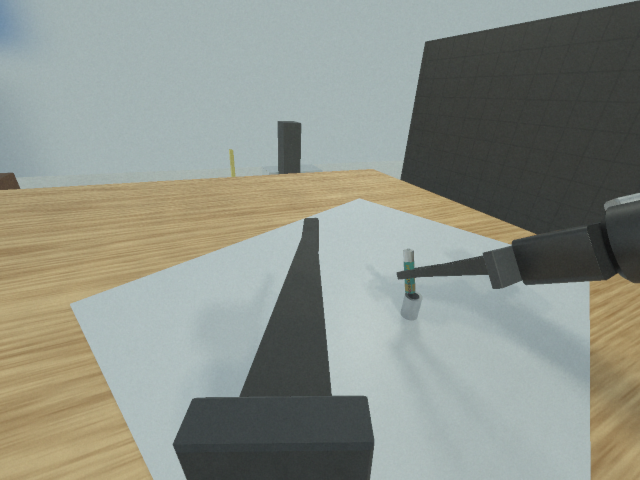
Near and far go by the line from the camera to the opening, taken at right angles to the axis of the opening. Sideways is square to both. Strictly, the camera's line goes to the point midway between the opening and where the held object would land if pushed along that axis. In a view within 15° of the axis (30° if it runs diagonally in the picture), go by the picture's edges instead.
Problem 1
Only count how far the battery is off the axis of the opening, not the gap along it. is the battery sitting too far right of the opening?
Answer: no
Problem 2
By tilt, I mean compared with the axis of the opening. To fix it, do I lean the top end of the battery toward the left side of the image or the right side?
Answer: Right side
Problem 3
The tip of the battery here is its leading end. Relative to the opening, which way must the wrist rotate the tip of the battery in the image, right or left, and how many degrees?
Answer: Left, 15 degrees
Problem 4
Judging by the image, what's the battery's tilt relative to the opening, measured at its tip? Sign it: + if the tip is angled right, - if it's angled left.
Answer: 15°
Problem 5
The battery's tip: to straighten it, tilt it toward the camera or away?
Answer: Away, by 13°.
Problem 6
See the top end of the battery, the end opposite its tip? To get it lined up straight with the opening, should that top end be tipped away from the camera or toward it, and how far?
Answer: Toward the camera, 13 degrees.
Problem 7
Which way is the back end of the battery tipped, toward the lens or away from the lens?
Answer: Away from the lens
